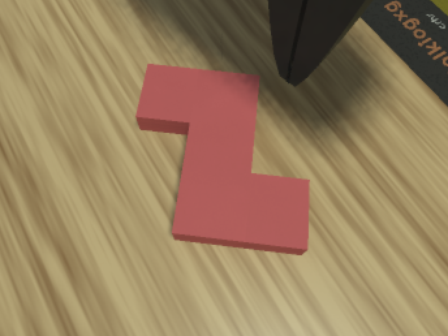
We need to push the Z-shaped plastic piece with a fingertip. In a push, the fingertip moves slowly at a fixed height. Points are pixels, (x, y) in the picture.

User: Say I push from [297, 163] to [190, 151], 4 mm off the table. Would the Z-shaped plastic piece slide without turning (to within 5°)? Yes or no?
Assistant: Yes
